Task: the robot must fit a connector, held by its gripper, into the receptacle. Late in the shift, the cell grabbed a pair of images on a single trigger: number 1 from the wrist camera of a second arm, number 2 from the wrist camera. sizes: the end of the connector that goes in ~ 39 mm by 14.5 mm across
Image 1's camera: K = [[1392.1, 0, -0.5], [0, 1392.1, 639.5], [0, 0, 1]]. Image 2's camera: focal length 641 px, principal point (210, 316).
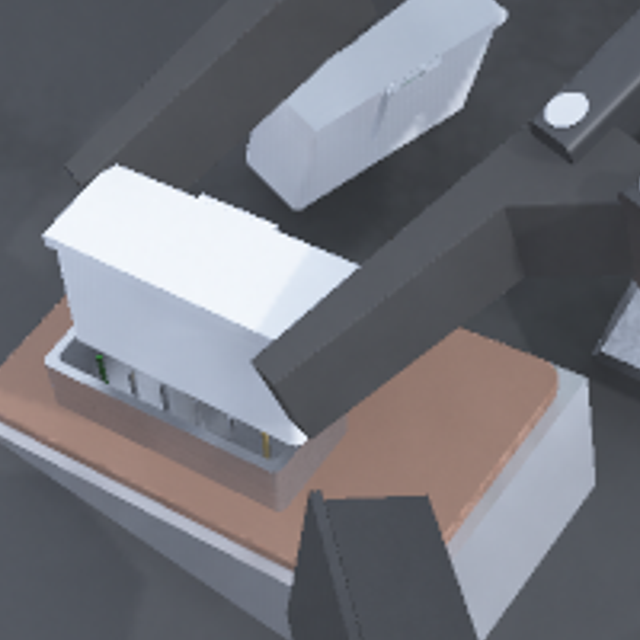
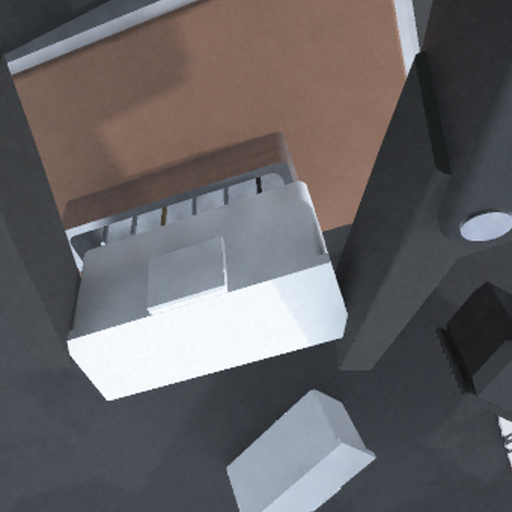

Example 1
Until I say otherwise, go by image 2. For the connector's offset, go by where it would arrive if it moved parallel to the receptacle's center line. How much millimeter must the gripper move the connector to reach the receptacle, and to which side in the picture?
3 mm to the left

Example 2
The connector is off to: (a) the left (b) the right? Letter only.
b

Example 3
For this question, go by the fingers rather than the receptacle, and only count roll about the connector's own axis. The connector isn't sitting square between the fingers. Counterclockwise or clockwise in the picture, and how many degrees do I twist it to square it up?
Clockwise, 22°

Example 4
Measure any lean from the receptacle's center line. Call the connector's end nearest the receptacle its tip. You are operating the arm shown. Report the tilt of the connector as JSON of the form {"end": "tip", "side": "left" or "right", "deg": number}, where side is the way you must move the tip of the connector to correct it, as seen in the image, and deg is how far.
{"end": "tip", "side": "right", "deg": 2}

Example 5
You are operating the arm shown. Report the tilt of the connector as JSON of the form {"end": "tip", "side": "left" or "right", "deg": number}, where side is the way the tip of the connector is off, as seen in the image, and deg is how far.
{"end": "tip", "side": "left", "deg": 2}

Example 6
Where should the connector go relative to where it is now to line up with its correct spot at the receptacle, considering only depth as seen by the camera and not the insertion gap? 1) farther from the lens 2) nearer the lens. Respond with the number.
1

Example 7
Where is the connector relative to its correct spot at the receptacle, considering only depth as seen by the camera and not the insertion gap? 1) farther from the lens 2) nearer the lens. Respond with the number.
2

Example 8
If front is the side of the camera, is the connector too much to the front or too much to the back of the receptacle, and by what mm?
Too much to the front, 2 mm.
